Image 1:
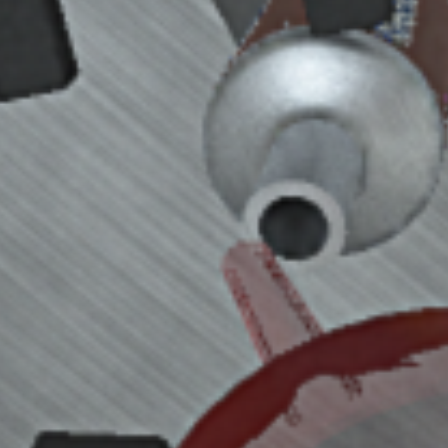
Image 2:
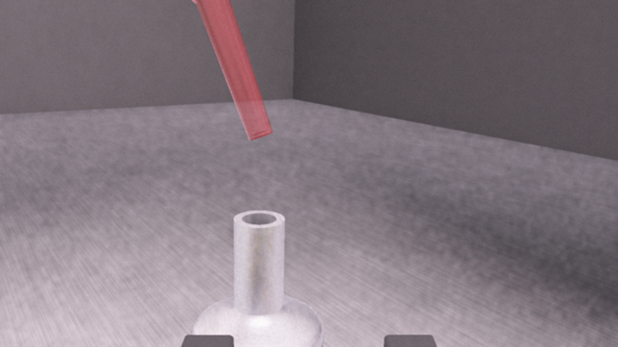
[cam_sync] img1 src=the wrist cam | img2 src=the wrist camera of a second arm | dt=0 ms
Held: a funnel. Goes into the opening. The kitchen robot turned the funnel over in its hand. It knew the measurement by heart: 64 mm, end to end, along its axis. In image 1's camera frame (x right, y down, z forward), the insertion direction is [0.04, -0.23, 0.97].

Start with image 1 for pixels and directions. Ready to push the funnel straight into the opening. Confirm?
No. Swing the funnel's rear end 20 degrees left and 7 degrees farther from the camera, pivoting on its tip. Shift the funnel 3 mm right and 4 mm farther from the camera. Then guide it straight in.
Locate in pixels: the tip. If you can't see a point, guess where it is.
(247, 264)
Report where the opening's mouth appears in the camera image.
(293, 228)
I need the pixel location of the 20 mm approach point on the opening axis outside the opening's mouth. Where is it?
(268, 303)
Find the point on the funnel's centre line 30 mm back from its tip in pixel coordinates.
(323, 402)
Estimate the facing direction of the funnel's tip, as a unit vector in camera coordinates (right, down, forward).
[-0.32, -0.22, 0.92]
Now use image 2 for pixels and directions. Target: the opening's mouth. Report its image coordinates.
(259, 218)
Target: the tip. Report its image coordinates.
(261, 136)
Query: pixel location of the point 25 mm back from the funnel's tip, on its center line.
(220, 22)
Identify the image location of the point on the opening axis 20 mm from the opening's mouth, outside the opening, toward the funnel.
(259, 135)
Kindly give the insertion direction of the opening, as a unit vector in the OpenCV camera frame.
[-0.03, 0.97, 0.25]
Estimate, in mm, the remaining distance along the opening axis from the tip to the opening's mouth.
21 mm
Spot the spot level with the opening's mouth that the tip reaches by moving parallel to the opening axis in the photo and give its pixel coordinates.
(260, 226)
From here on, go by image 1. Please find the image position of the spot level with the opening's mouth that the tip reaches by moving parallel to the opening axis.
(276, 191)
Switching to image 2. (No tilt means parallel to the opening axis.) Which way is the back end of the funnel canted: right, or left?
It's canted left.
